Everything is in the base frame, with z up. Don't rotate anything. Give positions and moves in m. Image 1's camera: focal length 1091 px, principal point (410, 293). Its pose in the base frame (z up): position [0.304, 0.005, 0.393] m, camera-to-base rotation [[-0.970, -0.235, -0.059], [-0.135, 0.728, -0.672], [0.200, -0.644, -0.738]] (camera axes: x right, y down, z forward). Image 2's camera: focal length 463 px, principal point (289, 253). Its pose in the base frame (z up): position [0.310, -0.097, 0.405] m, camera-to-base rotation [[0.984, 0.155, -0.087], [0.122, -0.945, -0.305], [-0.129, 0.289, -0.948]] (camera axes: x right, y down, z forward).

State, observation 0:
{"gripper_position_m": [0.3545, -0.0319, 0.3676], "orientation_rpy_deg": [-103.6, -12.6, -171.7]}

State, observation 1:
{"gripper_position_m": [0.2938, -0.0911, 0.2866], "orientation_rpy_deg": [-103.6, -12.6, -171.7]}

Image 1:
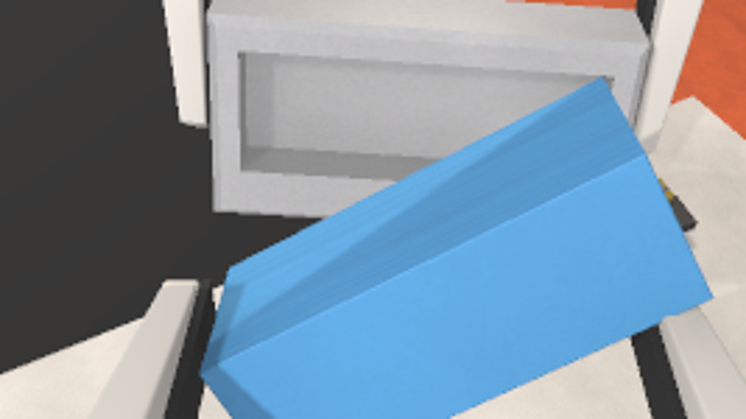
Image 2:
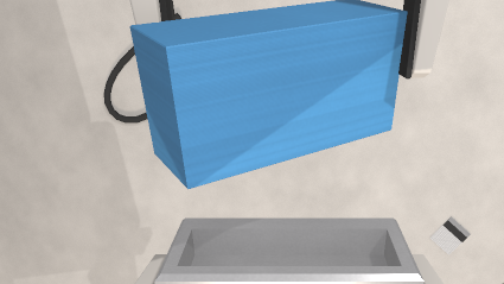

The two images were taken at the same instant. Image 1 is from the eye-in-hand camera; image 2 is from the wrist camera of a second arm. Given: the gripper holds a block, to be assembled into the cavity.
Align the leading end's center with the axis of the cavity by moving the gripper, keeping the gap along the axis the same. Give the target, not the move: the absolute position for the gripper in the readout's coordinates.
[0.2969, -0.0912, 0.2883]
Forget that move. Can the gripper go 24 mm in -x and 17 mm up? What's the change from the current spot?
[-0.0240, 0.0000, 0.0170]
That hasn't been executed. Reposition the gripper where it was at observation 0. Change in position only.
[0.0607, 0.0592, 0.0810]
